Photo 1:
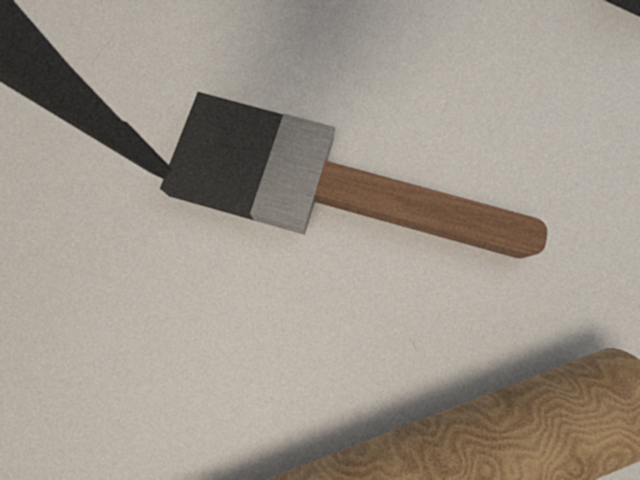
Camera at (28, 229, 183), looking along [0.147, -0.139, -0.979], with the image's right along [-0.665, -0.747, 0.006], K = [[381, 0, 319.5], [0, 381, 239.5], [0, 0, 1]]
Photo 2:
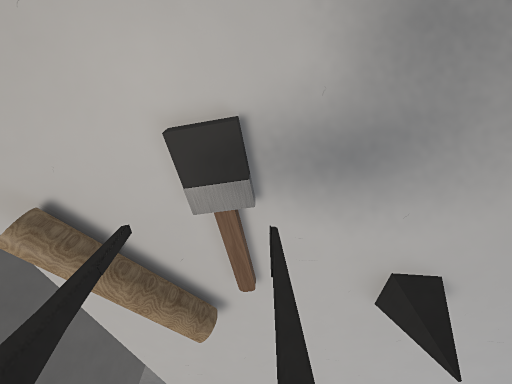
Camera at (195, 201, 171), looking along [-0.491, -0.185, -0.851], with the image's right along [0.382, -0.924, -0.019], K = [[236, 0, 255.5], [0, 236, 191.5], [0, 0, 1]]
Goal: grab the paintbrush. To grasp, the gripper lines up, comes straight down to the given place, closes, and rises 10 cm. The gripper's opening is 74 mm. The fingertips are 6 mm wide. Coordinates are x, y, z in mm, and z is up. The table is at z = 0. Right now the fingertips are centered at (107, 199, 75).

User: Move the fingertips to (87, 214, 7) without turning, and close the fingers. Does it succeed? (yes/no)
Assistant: no
